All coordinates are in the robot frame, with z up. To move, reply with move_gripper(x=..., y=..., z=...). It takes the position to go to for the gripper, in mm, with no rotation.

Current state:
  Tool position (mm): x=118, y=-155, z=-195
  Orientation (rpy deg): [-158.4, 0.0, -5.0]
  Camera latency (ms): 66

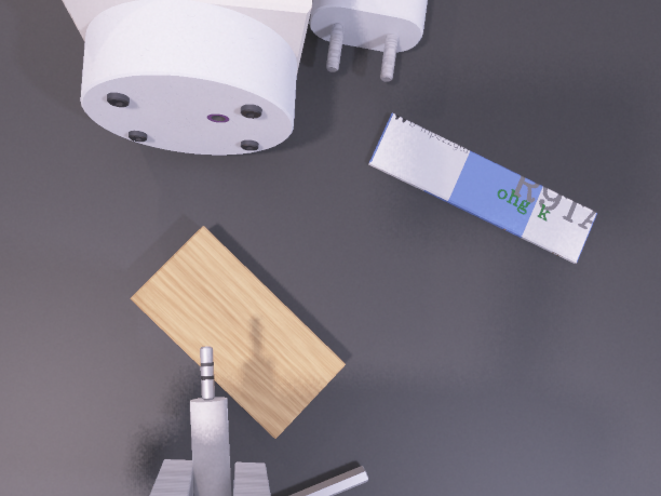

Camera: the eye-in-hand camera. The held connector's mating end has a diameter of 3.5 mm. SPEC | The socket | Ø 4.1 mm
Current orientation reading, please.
[-158.4, 0.0, -5.0]
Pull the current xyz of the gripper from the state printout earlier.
x=118, y=-155, z=-195
